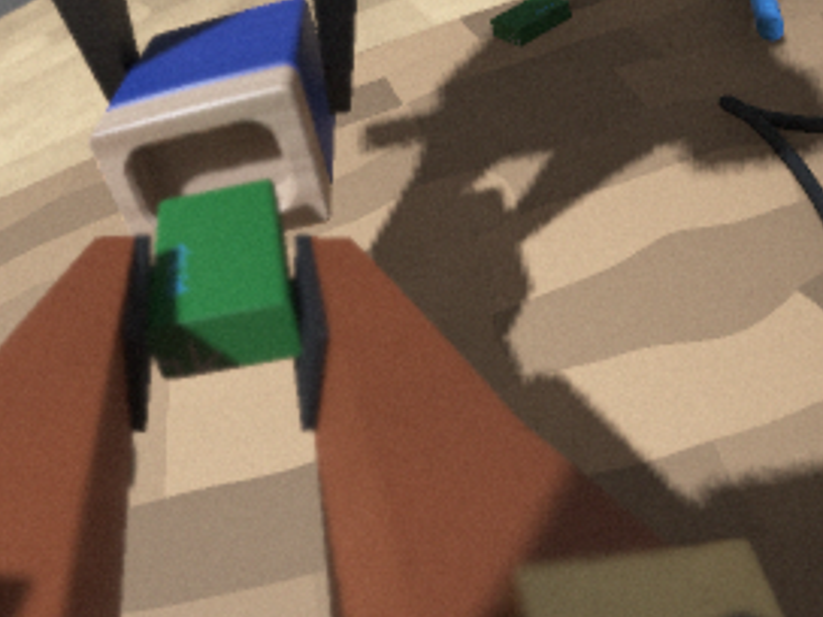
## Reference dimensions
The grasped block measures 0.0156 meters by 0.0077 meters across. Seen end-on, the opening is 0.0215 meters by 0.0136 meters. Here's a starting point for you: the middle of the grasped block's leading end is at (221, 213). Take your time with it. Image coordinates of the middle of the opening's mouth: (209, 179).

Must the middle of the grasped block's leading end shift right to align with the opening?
no
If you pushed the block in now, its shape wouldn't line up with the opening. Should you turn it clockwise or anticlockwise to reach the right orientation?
Turn it anticlockwise.
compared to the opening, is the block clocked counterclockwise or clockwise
clockwise
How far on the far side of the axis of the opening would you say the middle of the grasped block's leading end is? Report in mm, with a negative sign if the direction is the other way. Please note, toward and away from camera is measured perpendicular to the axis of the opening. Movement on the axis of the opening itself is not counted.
1
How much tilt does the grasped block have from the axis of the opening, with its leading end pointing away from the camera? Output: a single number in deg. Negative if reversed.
5
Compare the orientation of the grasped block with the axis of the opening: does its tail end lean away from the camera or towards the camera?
towards
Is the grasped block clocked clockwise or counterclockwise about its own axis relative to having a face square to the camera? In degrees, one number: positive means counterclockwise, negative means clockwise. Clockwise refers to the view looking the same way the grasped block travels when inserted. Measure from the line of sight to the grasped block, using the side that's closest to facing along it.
12
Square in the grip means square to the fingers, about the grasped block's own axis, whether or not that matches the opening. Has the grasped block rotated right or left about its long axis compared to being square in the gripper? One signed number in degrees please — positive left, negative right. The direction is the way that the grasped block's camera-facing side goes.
14
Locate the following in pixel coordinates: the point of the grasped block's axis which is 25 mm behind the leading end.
(224, 333)
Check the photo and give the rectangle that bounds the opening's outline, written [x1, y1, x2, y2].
[130, 126, 290, 227]
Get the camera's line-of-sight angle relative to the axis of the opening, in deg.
32 degrees
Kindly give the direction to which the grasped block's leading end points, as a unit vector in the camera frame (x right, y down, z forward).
[0.00, -0.62, 0.79]
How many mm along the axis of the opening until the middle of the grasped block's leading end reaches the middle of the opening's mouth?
6 mm
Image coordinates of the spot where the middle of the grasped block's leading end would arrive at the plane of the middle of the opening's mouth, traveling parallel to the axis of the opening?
(227, 190)
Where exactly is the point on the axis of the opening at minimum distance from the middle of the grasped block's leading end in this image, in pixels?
(202, 202)
